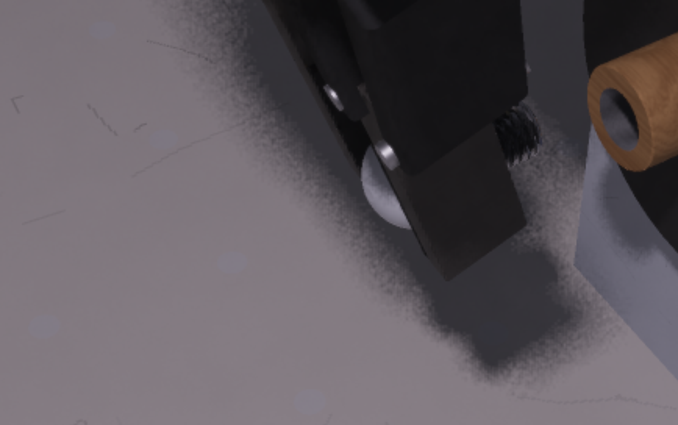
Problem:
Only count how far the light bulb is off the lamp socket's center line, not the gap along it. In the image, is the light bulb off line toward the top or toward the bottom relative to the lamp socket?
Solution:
Toward the top
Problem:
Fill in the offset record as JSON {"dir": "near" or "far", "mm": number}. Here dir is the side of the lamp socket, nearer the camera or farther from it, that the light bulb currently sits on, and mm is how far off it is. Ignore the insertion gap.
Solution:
{"dir": "far", "mm": 1.9}
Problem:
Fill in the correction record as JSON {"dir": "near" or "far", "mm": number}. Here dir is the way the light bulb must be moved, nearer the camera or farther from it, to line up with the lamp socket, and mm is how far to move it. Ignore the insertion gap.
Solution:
{"dir": "near", "mm": 1.9}
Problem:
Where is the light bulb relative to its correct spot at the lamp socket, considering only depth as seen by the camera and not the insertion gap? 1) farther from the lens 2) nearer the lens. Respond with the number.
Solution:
1
